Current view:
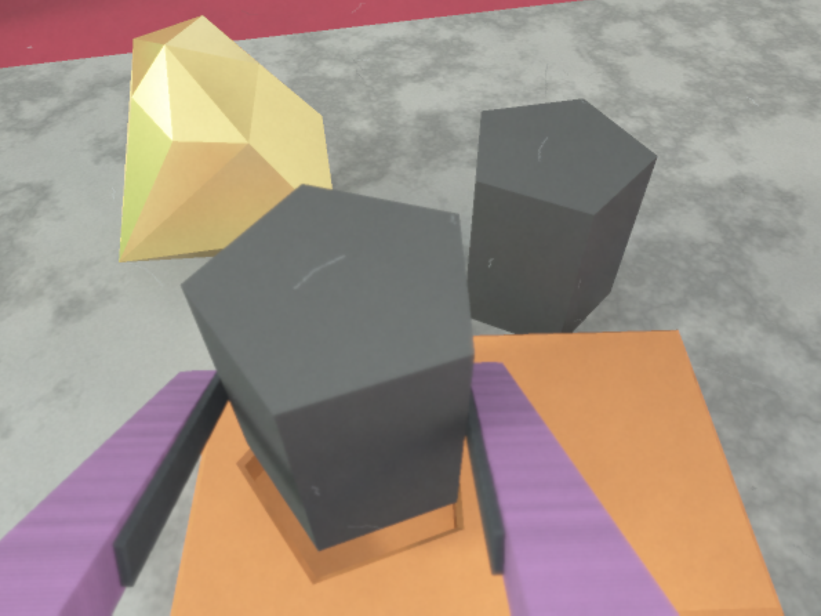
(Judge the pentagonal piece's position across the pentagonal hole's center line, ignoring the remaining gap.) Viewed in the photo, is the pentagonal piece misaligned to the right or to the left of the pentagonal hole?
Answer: Right
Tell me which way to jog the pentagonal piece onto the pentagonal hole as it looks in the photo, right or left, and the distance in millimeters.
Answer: Left, 0.7 millimeters
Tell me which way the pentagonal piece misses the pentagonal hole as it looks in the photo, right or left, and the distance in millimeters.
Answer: Right, 0.7 millimeters
